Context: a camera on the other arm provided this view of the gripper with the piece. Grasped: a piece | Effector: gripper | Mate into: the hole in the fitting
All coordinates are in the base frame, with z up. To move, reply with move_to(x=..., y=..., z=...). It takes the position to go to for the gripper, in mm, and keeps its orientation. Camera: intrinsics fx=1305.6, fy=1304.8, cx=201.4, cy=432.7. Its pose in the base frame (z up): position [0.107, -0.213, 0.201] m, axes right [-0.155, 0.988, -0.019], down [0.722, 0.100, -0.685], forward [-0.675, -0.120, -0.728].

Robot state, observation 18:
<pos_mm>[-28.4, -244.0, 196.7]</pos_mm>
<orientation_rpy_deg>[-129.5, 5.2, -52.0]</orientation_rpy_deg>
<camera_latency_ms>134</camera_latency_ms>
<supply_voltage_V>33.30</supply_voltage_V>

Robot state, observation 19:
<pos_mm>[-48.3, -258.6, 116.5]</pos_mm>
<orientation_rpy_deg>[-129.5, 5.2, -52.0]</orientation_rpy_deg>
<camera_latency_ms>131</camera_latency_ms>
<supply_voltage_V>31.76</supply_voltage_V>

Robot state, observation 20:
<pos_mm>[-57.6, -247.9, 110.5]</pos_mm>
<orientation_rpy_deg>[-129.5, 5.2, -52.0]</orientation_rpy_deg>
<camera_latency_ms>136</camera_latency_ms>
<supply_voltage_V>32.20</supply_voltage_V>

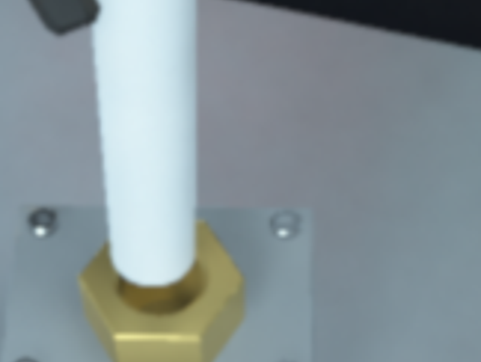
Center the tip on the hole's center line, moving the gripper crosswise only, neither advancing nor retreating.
move_to(x=-57.8, y=-247.0, z=110.5)

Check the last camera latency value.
136 ms
